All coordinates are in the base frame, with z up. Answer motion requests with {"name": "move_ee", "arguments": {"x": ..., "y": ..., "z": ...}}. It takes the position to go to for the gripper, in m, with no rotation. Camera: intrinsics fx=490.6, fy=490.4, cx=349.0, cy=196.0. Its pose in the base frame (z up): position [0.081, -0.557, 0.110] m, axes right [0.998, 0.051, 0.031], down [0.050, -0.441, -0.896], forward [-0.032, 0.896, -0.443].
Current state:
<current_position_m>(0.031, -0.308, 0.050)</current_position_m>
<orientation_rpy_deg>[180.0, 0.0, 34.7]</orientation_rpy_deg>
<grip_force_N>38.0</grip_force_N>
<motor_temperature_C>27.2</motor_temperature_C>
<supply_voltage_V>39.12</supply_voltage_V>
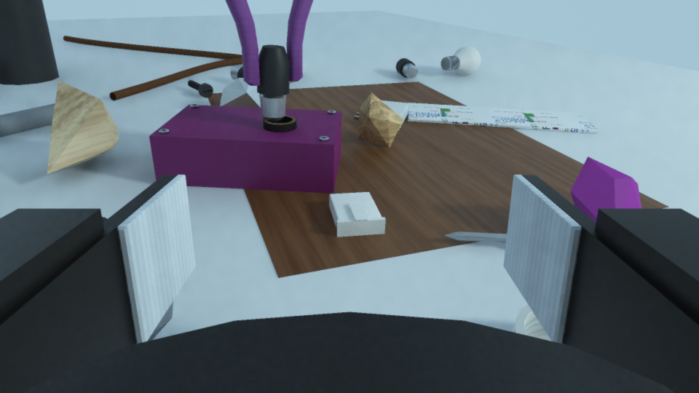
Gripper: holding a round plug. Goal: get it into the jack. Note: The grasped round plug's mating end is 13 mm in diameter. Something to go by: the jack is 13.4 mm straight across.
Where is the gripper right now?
(0.031, -0.308, 0.050)
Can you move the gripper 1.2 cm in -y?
{"name": "move_ee", "arguments": {"x": 0.031, "y": -0.320, "z": 0.050}}
